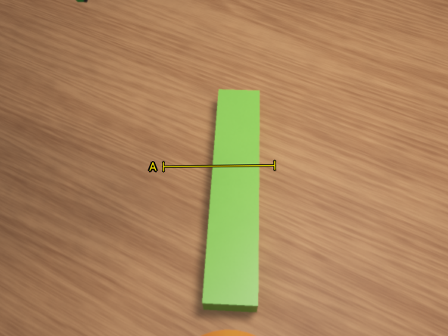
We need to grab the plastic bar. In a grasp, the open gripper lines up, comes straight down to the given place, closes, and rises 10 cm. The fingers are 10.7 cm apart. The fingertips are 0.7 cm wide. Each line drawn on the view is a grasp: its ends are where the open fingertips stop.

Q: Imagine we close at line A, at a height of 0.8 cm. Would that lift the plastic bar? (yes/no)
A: yes
